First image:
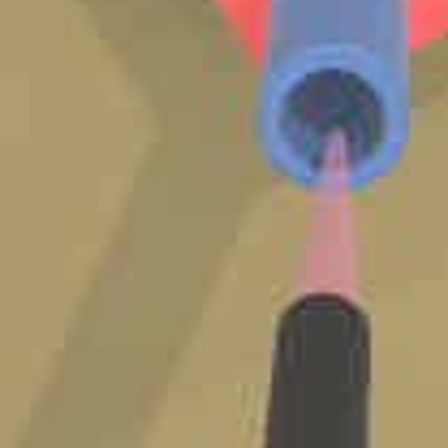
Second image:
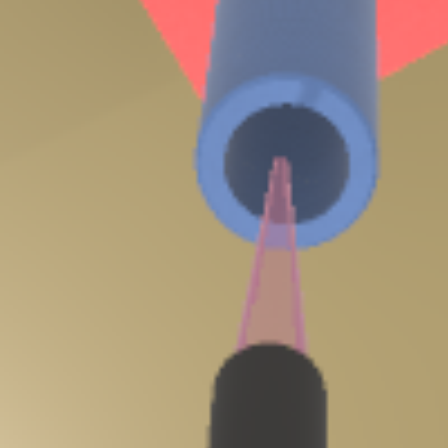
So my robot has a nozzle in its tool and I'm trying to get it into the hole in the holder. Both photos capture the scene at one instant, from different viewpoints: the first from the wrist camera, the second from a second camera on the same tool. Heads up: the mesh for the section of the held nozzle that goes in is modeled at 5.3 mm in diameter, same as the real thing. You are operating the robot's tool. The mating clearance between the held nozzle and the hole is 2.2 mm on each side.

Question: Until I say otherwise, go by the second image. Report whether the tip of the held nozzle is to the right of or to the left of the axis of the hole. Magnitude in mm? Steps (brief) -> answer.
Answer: Tip at (280, 162), hole at (286, 165)
Gap along the axis ≈ 1.5 mm
Pushed straight in, it lands at (281, 156)
Its miss has a component of 6.2 px to the left
Scale that way ≈ 13.03 px/mm
Offset = 6.2 / 13.03 = 0.5 mm
Answer: Left, 0.5 mm
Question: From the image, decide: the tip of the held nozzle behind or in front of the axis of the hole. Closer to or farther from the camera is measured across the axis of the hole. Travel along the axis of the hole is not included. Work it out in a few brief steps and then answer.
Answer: The second image: tip at (280, 162), hole at (286, 165)
The first image: tip at (337, 133), hole at (333, 120)
Let g be the gap along the axis, d the offset away from the second image's camera, and s the offset to the right in the second image
s ≈ -0.5 mm
In the second image it looks -0.1 mm out along the axis: 0.35 g + 0.94 d = -0.1
In the first image it looks 1.2 mm out along the axis: 0.34 g - 0.94 d - 0.01 s = 1.2
Solving: g = 1.6 mm, d = -0.7 mm
Answer: In front
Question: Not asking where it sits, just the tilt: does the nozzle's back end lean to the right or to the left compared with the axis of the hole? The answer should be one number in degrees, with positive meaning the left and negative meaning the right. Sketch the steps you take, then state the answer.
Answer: Tip at (280, 162)
30 mm back along its center line: (273, 316)
If it were straight, that would be at (270, 319)
The difference has a component of 3.0 px to the right
At about 14.84 px/mm, that's 3.0 / 14.84 = 0.2 mm
Its back end leans asin(0.2 / 30) = 0° that way
Answer: 0
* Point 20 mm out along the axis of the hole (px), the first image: (328, 202)
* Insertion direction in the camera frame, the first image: [0.01, -0.53, 0.85]
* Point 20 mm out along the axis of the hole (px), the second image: (280, 264)
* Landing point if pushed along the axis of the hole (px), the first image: (337, 128)
